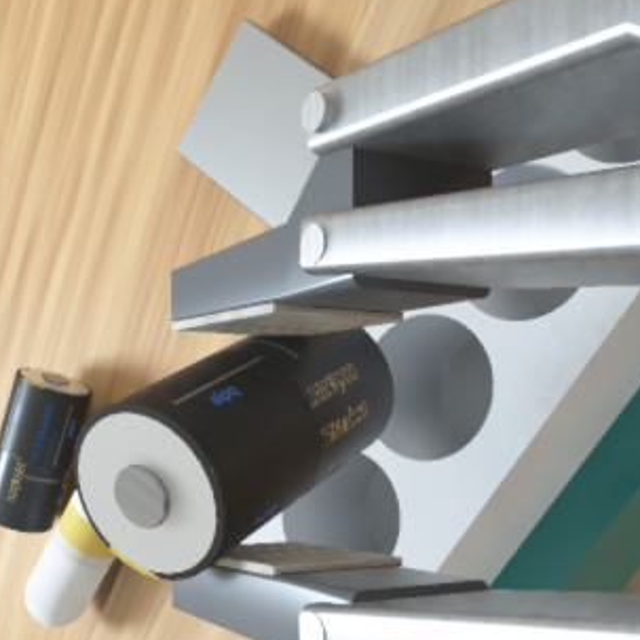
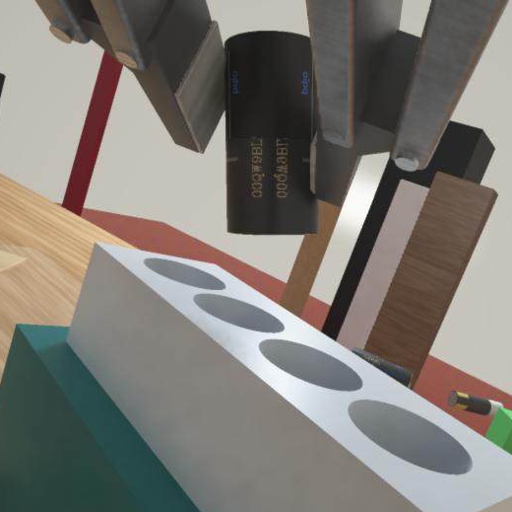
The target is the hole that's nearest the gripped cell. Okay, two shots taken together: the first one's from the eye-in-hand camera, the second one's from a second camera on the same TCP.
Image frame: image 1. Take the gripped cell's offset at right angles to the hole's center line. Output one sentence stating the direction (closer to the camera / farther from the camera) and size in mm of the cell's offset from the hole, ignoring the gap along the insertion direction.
The cell is 6.4 mm farther from the camera.

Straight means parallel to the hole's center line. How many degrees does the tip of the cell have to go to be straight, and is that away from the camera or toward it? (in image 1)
3°, toward the camera

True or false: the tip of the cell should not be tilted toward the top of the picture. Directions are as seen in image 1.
True
